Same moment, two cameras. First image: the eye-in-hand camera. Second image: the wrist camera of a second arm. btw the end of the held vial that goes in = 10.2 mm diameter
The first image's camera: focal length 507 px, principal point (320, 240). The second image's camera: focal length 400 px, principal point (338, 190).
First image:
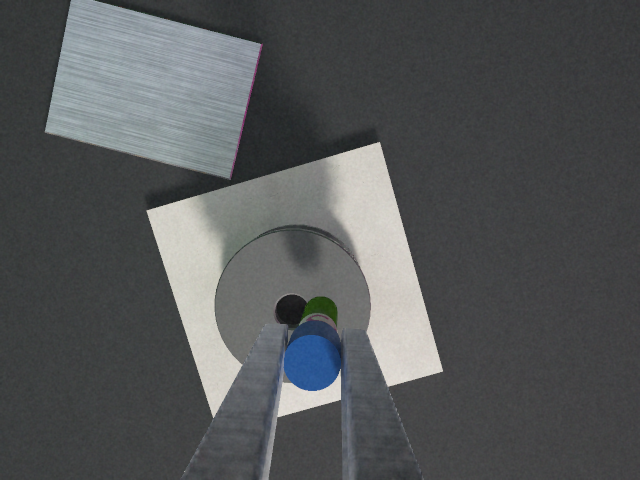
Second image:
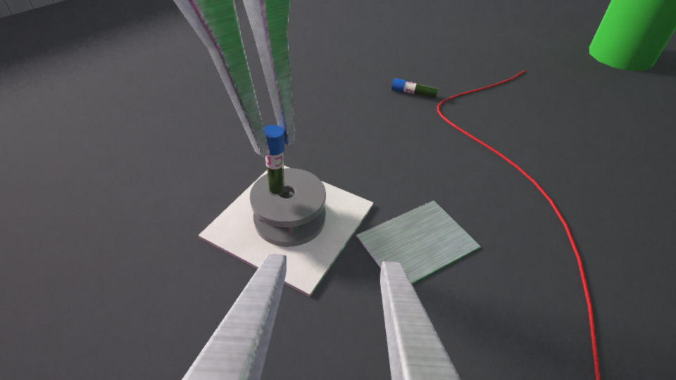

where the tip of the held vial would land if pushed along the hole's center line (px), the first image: (321, 305)
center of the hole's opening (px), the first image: (292, 311)
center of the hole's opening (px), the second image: (286, 191)
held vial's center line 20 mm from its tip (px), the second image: (275, 166)
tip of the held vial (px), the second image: (276, 190)
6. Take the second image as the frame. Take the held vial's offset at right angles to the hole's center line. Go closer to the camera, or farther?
Farther.
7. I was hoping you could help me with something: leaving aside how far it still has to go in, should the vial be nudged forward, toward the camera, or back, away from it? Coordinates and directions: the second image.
back
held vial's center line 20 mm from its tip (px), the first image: (317, 330)
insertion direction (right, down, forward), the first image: [0.01, -0.10, 1.00]
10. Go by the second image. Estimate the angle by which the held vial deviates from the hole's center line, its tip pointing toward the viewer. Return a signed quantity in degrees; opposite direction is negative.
1
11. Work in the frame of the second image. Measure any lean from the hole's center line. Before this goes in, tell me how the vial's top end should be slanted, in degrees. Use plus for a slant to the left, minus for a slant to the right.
+2°
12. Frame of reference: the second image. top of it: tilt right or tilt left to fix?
left
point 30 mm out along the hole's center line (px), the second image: (283, 156)
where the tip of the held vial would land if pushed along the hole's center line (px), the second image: (277, 200)
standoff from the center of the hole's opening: 8.7 mm
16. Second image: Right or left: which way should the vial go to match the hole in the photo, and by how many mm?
Right, 6.4 mm
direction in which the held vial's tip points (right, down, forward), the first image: [0.04, -0.10, 0.99]
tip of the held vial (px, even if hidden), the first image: (321, 312)
